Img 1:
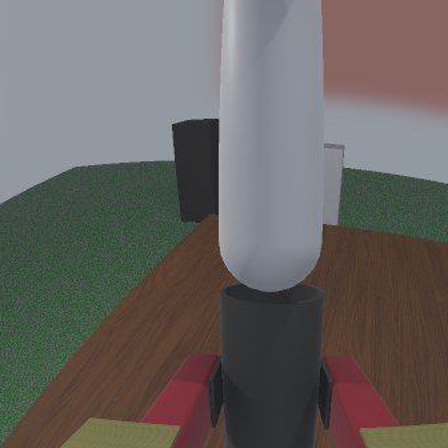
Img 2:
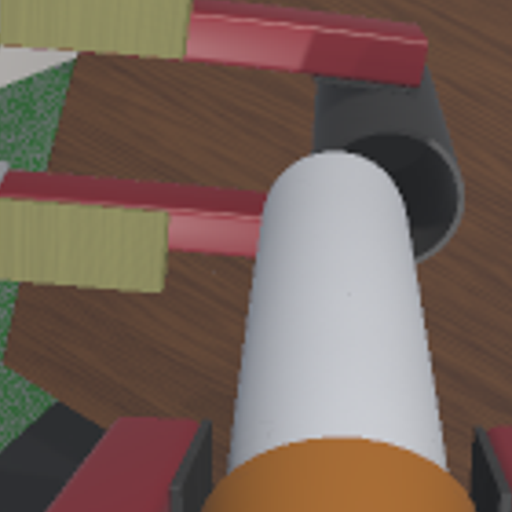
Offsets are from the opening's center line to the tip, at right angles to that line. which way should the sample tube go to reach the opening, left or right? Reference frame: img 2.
right
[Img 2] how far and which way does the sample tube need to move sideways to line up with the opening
11 mm right
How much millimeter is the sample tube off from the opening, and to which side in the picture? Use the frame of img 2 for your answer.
11 mm to the left
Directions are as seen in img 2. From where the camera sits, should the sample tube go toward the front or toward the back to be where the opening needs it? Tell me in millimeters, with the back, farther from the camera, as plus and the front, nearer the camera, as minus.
+3 mm
